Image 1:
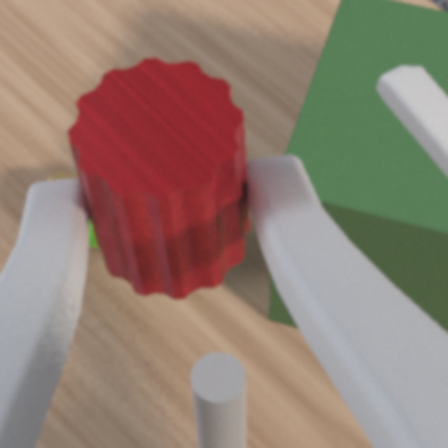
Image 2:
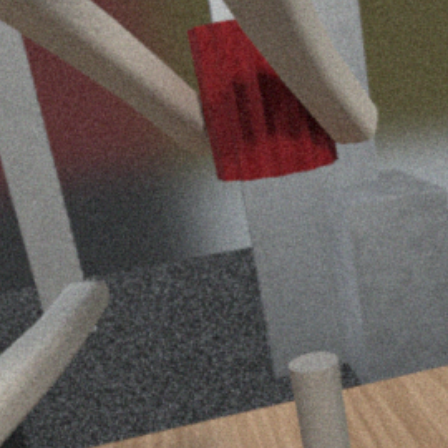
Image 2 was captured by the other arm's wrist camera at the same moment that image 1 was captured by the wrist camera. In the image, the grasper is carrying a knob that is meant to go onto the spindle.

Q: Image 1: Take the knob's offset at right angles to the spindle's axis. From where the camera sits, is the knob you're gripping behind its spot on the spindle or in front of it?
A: Behind
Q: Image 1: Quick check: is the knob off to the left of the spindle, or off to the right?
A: It's off to the left.
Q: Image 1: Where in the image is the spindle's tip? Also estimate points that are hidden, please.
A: [218, 377]
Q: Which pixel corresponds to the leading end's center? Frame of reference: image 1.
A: [173, 233]
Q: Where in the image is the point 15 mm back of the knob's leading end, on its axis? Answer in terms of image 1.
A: [161, 161]
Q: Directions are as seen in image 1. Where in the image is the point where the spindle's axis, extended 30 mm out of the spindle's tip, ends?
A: [211, 270]
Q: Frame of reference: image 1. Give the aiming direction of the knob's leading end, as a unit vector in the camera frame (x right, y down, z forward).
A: [0.05, 0.53, 0.85]
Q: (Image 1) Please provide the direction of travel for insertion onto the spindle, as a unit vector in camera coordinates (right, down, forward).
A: [0.02, 0.53, 0.85]
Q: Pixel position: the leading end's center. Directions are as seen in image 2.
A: [278, 169]
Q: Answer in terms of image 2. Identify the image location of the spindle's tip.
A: [313, 362]
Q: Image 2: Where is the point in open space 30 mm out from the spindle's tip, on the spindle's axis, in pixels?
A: [283, 173]
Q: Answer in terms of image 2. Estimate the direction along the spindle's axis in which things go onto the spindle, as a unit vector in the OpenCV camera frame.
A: [0.12, 0.94, 0.32]
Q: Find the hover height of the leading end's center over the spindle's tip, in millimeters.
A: 29.7
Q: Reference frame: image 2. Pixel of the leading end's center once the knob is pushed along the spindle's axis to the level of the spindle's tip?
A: [306, 345]
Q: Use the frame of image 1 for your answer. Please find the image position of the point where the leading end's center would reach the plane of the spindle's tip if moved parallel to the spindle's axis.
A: [185, 341]
